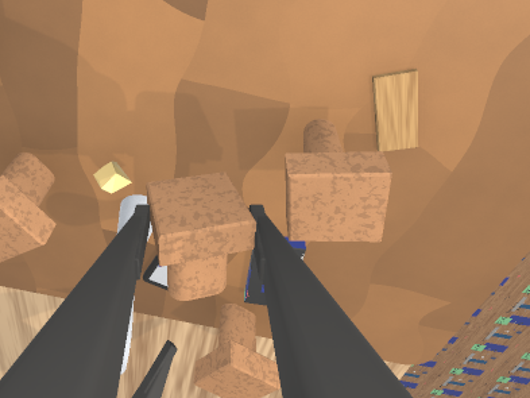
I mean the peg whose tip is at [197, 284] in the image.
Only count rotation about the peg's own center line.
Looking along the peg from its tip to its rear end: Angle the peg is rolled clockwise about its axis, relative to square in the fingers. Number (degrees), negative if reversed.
14
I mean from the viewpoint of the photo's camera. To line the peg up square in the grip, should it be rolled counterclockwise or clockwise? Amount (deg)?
Clockwise, 14 degrees
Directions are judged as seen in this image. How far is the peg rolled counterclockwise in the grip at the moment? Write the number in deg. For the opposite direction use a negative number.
14
